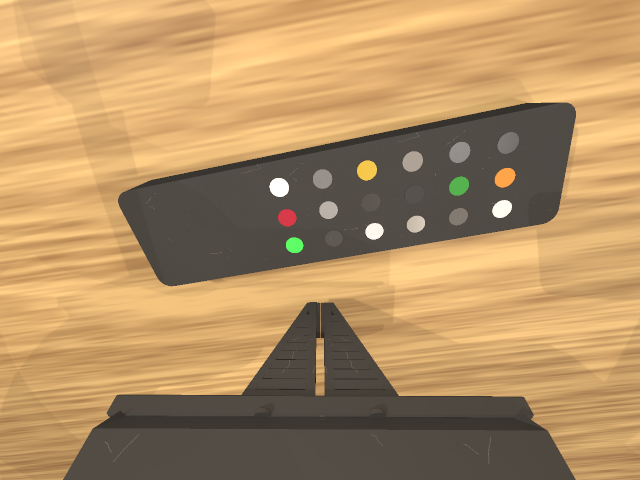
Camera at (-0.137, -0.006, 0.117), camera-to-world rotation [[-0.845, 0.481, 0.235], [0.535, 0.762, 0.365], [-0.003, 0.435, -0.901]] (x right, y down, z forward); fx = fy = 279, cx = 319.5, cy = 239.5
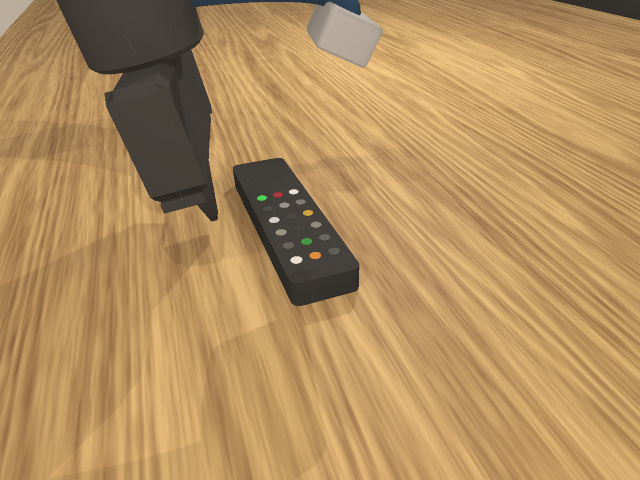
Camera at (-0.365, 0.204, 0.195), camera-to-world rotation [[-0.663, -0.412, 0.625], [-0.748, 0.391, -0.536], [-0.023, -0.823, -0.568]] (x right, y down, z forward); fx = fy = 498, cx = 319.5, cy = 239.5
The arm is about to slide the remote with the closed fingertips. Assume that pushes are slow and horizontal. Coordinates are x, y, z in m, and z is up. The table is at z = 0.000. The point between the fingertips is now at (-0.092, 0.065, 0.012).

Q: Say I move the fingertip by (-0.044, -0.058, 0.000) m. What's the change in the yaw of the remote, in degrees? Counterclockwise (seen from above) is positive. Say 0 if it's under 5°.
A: -17
